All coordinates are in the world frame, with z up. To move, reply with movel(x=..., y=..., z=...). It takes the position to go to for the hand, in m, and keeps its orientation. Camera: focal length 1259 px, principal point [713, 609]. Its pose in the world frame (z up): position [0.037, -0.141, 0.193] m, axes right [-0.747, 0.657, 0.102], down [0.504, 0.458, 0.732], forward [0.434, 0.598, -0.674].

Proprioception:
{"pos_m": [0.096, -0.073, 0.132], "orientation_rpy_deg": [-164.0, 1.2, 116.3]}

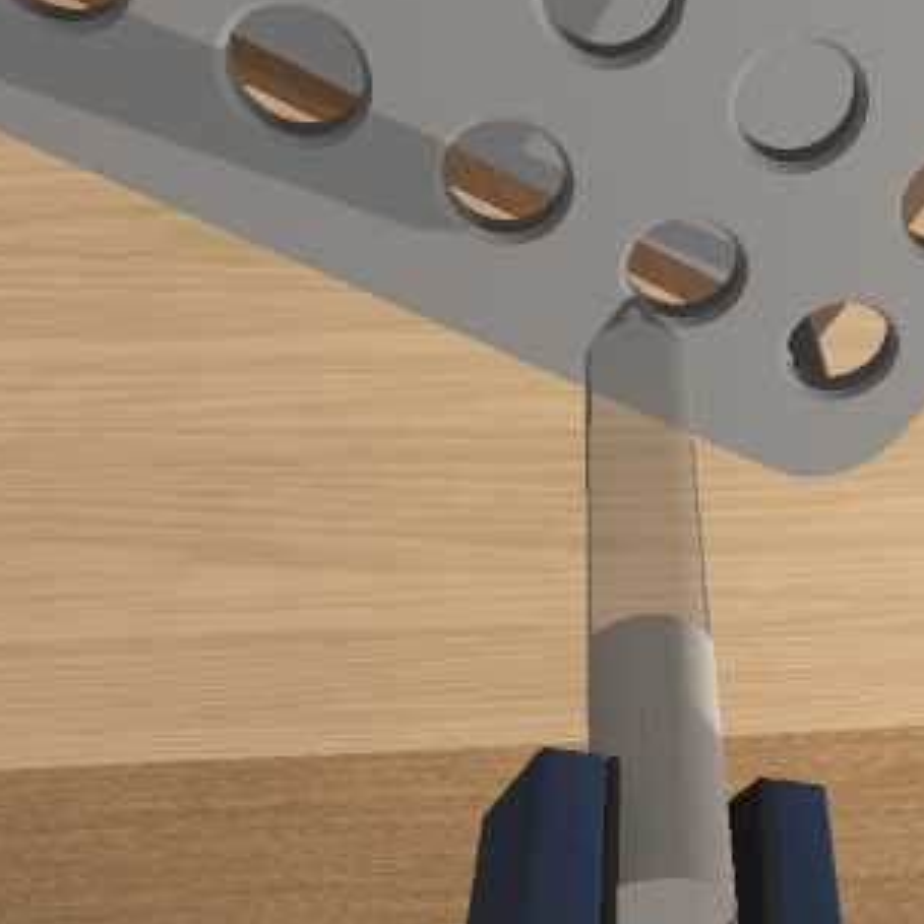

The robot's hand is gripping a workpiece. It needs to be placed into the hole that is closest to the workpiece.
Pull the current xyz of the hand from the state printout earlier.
[0.096, -0.073, 0.132]
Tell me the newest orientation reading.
[-164.0, 1.2, 116.3]
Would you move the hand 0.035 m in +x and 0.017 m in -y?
movel(x=0.131, y=-0.090, z=0.132)
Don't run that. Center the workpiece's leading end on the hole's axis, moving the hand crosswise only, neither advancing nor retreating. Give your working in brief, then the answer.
Now at [0.096, -0.073, 0.132]
Move by [-0.004, 0.006, 0.000]
x: 0.096 - 0.004 = 0.092
y: -0.073 + 0.006 = -0.067
z: 0.132 + 0.000 = 0.132
Answer: movel(x=0.092, y=-0.067, z=0.132)
